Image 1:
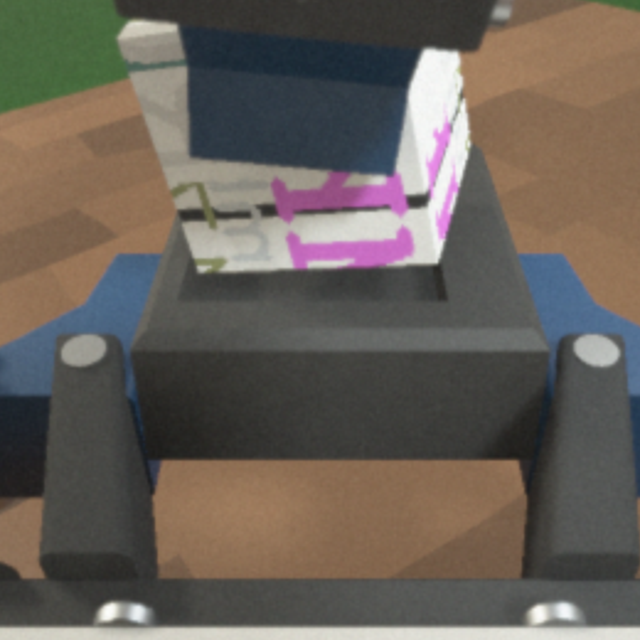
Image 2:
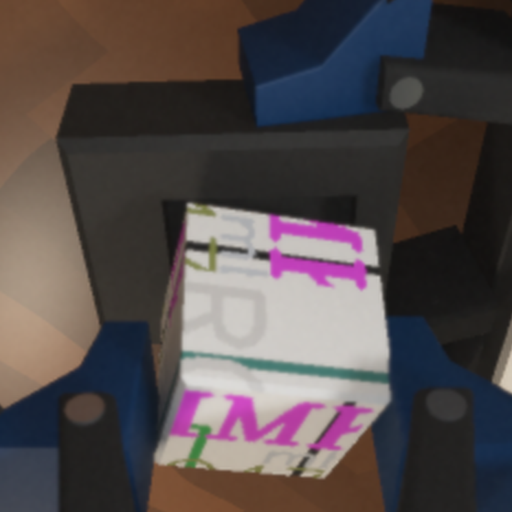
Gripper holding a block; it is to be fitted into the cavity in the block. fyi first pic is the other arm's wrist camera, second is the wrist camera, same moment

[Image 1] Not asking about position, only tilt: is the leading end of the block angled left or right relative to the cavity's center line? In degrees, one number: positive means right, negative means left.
12

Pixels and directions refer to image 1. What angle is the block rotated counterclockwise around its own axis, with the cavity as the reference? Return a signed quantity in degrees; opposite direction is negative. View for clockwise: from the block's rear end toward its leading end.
-14

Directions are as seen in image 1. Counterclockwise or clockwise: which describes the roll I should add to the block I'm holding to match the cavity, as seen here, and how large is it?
Counterclockwise, 14°.

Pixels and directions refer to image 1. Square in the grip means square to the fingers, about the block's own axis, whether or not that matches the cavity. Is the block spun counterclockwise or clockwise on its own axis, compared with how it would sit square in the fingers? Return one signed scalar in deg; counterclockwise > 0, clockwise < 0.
-14

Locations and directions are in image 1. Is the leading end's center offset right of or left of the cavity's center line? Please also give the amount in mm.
right, 3.5 mm

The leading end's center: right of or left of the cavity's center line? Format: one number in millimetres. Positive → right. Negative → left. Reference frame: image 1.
3.5

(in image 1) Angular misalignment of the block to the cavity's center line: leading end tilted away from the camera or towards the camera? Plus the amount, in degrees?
0°
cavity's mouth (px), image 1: (315, 234)
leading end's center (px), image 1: (344, 210)
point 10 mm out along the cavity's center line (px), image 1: (314, 158)
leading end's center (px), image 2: (260, 269)
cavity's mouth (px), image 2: (260, 271)
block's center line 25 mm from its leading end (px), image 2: (263, 415)
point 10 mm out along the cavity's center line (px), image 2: (261, 315)
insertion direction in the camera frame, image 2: [0.01, -0.73, 0.68]
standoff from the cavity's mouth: 3.3 mm
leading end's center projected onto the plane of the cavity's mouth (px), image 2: (260, 255)
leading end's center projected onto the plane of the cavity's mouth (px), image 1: (344, 234)

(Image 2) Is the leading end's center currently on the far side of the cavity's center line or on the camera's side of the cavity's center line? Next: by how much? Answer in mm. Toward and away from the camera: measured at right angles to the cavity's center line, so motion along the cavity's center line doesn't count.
camera's side, 3.5 mm

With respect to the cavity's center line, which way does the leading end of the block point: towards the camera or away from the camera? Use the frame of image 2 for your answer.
towards

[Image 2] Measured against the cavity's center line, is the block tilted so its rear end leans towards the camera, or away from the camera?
away
